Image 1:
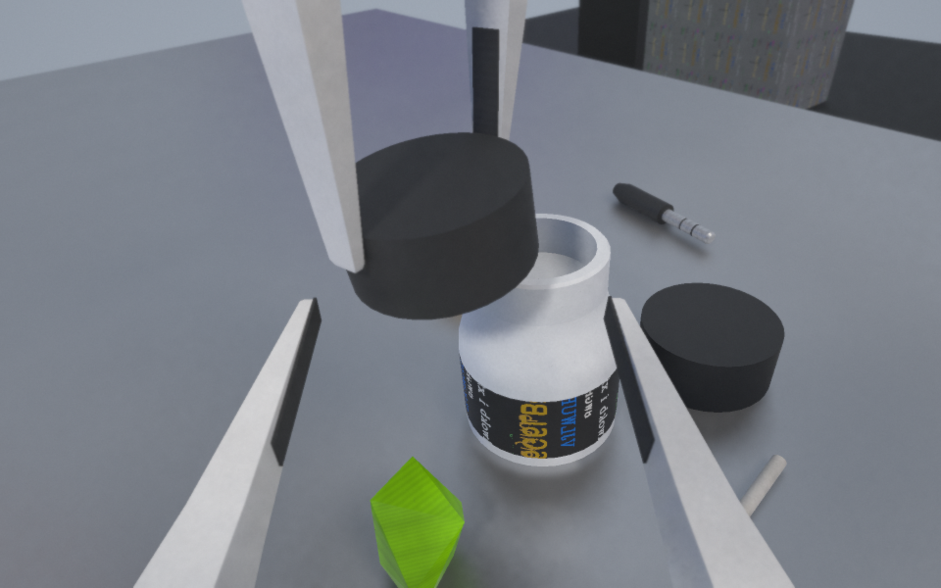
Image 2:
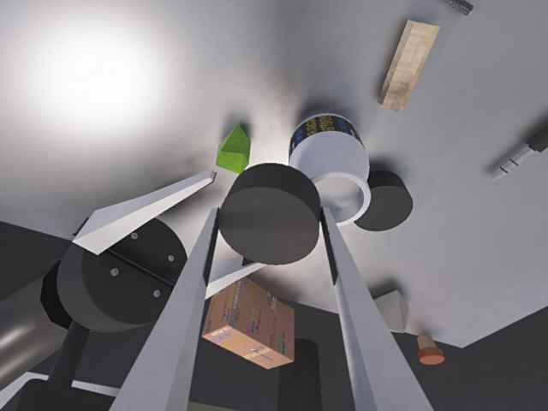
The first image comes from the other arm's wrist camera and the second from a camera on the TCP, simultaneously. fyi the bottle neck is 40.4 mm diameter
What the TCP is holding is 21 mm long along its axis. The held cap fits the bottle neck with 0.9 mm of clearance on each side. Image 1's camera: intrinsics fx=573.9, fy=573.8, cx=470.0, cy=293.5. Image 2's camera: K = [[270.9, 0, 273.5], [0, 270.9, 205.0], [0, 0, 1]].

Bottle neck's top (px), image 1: x=537, y=246
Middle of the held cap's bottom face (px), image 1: x=444, y=256
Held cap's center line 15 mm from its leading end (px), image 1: x=430, y=203
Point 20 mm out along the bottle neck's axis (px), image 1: x=537, y=181
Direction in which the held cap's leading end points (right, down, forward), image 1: [0.17, 0.76, 0.63]
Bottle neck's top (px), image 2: x=333, y=201
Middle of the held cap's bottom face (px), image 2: x=274, y=202
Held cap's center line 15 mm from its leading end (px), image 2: x=269, y=221
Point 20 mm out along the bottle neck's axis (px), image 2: x=338, y=226
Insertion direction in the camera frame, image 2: [0.06, -0.63, 0.77]
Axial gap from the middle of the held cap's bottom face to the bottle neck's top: 12.3 mm
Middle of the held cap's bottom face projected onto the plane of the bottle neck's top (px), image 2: x=276, y=188
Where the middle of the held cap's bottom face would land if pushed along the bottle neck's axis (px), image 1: x=449, y=297
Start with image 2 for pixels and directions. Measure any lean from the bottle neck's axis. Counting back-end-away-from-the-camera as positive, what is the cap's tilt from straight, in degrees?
-3 degrees
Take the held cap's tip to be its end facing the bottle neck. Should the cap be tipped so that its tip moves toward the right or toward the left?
Its tip should move toward the left.
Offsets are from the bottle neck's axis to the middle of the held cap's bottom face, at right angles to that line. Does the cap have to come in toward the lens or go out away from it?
out
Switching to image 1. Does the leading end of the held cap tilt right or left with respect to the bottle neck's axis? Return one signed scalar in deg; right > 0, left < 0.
5
